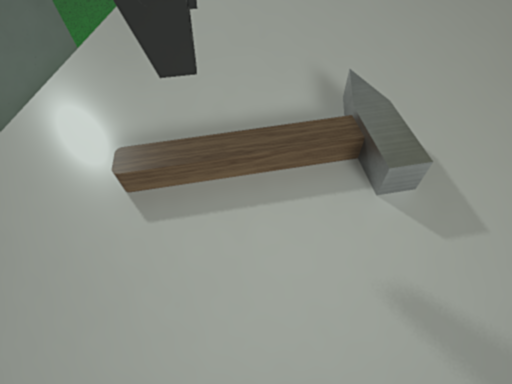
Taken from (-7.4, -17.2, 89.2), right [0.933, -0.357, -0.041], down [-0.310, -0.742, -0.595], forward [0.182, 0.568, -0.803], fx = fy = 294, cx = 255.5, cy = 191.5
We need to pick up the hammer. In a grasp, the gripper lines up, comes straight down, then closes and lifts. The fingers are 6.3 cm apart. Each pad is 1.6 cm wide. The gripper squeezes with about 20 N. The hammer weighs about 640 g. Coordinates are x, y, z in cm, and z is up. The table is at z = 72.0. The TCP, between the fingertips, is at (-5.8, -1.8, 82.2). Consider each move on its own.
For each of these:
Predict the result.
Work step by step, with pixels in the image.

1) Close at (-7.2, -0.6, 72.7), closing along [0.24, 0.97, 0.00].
Open fingertips: (190, 131) and (189, 191)
Their height above the table: 0.7 cm
Way in: clear.
The fingers overlap it by 1.4 cm from their tips.
Width at the pads: 2.5 cm
Once gripped, the pads press on it head-on.
Weight: about 640 g
Center of mass: (363, 135), 13.3 cm horizontally from the middle of where it's gripped
That's more twist than the pads can resist.
Answer: It swings in the fingers, since they grip too far from its center of mass.

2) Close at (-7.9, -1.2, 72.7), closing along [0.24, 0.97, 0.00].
Open fingertips: (183, 138) and (180, 201)
Their height above the table: 0.7 cm
Way in: clear.
The fingers overlap it by 1.4 cm from their tips.
Width at the pads: 2.6 cm
Once gripped, the pads press on it head-on.
Weight: about 640 g
Center of mass: (363, 135), 13.9 cm horizontally from the middle of where it's gripped
That's more twist than the pads can resist.
Answer: It swings in the fingers, since they grip too far from its center of mass.
